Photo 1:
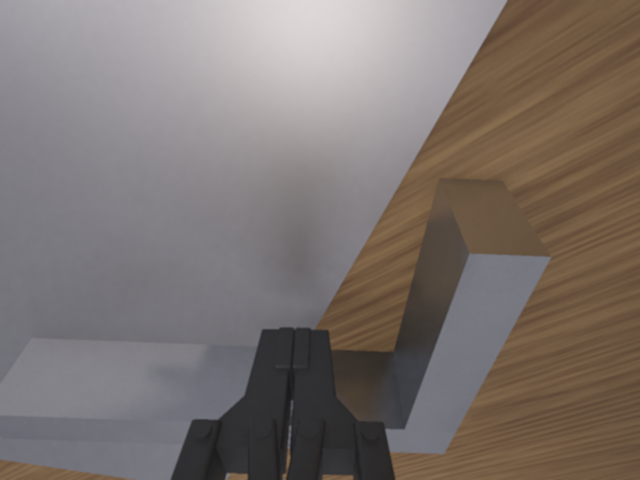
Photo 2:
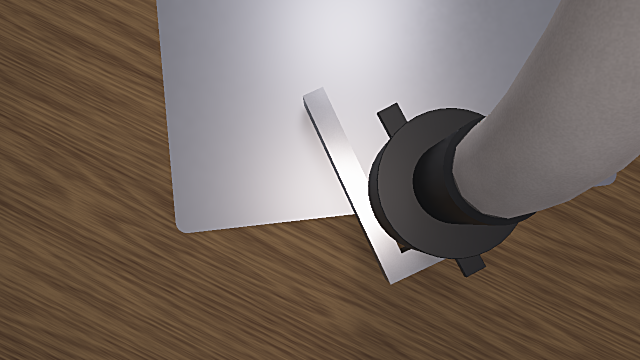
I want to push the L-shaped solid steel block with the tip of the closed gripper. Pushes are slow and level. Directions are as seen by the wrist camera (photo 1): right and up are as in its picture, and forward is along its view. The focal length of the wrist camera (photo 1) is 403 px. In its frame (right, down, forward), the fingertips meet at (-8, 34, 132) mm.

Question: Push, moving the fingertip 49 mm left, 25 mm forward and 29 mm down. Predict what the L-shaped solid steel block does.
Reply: It slides, and turns counterclockwise by about 10° (seen from above).

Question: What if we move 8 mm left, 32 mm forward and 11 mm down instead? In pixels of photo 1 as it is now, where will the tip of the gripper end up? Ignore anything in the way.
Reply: (281, 352)

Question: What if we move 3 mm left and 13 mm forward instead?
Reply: (290, 335)
